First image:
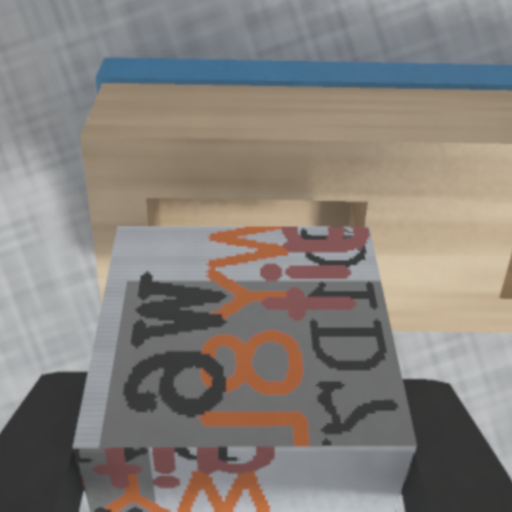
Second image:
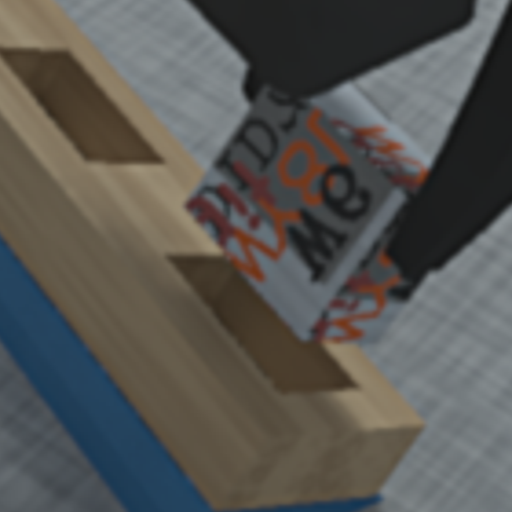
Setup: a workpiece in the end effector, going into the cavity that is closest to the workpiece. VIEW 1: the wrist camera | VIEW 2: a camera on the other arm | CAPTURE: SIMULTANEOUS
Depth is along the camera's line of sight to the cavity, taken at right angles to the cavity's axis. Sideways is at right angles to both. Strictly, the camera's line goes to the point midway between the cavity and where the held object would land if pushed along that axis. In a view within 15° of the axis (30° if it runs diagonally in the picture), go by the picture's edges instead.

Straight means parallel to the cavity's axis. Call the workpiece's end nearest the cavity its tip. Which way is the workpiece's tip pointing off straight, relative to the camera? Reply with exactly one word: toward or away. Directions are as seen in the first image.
toward

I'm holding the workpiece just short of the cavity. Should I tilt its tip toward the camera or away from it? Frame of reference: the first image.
Away from the camera.

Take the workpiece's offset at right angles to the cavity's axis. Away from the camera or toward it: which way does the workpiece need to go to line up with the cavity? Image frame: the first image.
away

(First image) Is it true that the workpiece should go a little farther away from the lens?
Yes

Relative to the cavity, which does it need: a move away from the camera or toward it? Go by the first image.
away

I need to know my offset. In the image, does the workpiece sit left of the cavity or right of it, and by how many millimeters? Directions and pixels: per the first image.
Left of it, 1.4 mm

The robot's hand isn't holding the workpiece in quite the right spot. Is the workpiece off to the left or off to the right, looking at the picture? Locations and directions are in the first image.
It's off to the left.

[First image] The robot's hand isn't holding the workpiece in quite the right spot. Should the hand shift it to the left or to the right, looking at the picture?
It should shift it to the right.
